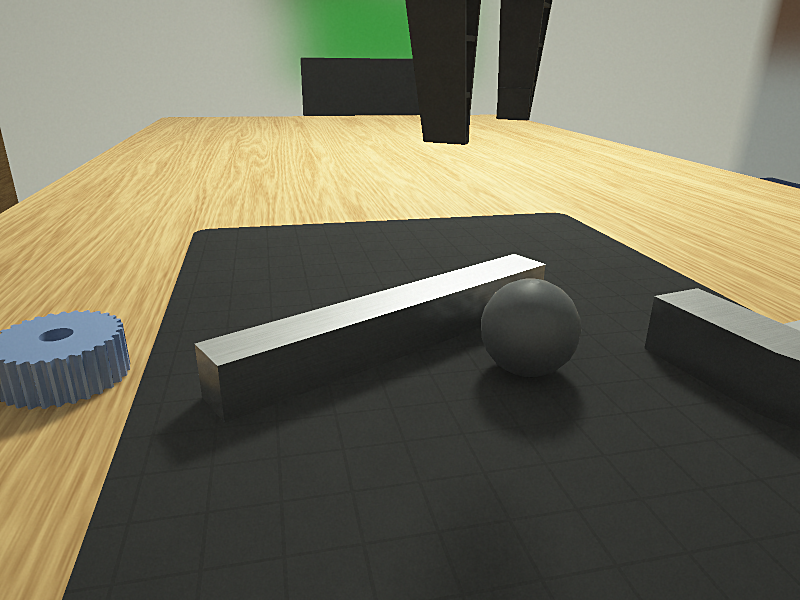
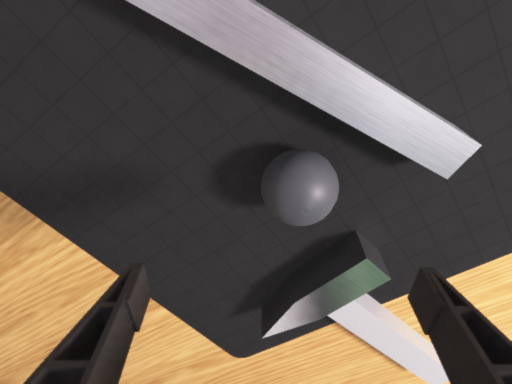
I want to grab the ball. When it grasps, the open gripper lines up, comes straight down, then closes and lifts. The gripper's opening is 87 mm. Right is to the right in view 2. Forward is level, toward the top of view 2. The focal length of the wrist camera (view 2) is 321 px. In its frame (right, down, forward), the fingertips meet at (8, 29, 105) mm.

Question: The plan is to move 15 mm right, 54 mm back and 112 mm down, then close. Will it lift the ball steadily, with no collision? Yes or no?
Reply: No
